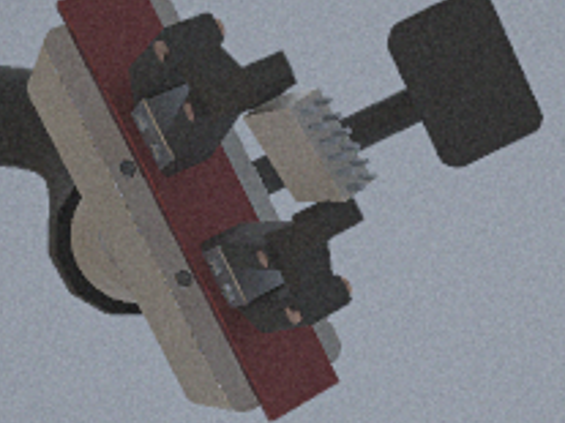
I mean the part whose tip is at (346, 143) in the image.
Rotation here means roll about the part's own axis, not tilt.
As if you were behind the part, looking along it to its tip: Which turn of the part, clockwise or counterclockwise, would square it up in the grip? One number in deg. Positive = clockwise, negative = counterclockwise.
-9.9

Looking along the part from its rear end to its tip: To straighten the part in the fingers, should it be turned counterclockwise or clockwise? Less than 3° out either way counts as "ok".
counterclockwise

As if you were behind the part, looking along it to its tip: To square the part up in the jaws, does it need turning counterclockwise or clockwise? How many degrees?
counterclockwise, 9.9°

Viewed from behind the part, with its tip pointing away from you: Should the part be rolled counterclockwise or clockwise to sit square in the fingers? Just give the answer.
counterclockwise
